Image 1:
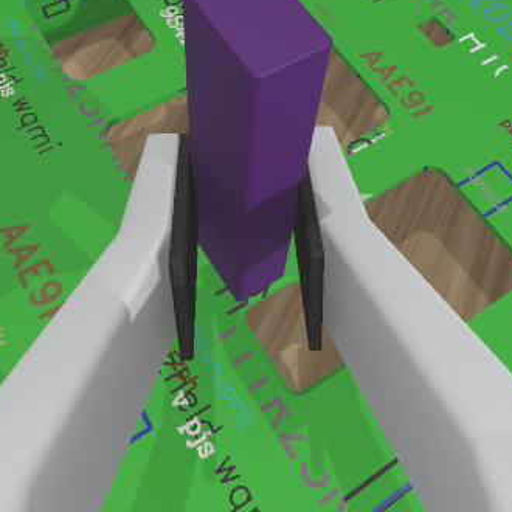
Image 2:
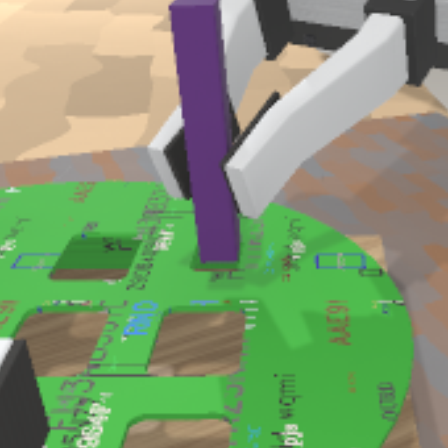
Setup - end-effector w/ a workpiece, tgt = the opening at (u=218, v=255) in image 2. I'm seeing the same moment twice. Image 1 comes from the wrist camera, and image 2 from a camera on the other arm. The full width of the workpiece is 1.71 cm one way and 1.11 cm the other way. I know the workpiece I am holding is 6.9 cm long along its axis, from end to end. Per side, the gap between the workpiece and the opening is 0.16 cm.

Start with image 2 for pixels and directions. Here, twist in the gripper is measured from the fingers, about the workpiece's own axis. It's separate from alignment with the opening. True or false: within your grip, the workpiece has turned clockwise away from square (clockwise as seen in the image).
False

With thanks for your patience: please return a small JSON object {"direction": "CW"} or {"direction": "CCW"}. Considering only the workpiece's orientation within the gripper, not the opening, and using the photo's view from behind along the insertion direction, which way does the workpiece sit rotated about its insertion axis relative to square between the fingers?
{"direction": "CCW"}

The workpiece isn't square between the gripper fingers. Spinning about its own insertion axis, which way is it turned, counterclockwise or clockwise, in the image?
counterclockwise

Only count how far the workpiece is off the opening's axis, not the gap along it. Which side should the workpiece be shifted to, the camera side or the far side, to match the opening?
The far side, 16.9 mm.

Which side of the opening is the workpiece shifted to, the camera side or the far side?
The camera side, 16.9 mm.

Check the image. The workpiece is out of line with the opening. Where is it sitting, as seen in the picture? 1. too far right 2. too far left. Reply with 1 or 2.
1

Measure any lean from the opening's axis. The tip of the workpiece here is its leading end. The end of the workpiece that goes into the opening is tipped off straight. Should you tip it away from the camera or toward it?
away

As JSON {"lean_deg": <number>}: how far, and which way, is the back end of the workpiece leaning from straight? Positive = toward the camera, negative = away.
{"lean_deg": -2}

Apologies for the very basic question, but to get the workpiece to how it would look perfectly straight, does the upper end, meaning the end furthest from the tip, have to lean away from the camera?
No
